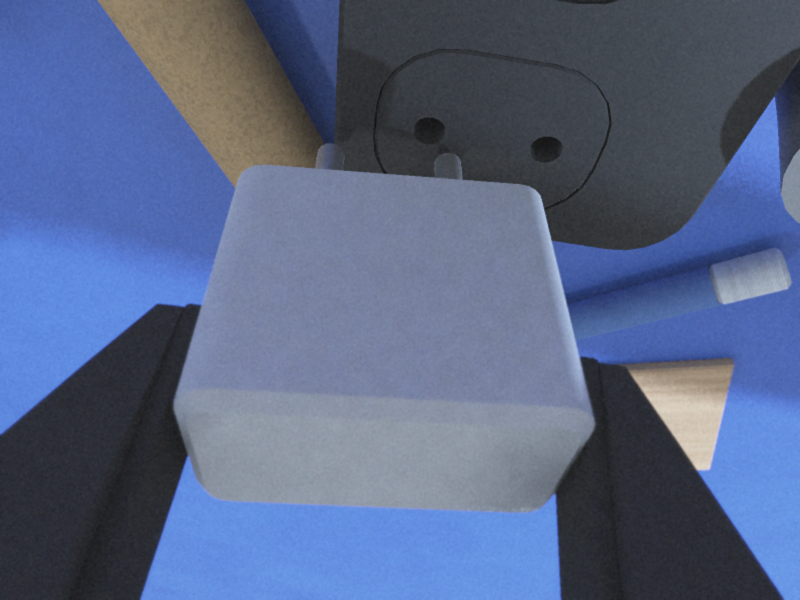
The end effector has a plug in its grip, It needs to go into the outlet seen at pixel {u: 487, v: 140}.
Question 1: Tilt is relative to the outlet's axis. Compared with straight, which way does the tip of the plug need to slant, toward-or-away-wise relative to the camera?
Toward the camera
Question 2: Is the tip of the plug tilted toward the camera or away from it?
away
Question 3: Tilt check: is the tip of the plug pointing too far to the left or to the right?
left
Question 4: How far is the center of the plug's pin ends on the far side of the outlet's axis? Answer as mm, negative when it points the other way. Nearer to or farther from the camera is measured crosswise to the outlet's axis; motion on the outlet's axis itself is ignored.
3
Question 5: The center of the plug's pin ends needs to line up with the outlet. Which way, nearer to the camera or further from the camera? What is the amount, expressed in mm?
nearer, 3 mm
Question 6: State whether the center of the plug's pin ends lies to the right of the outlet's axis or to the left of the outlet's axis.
left
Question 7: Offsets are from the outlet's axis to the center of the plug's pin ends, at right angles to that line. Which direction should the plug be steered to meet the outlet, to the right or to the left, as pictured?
It should be steered to the right.
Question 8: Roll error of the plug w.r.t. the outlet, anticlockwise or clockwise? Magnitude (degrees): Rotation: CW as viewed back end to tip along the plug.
anticlockwise, 1°
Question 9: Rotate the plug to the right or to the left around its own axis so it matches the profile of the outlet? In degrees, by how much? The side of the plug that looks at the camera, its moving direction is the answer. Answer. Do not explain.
right, 1°
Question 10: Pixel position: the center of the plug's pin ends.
(389,157)
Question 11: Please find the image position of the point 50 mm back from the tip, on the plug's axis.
(383,423)
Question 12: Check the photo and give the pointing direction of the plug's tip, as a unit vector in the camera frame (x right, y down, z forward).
[0.00, -0.74, 0.68]
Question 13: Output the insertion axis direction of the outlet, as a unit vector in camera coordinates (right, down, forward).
[0.10, -0.79, 0.61]
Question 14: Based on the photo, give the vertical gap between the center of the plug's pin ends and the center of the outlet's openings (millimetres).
2 mm
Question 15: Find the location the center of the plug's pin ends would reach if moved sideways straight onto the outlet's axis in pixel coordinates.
(487,149)
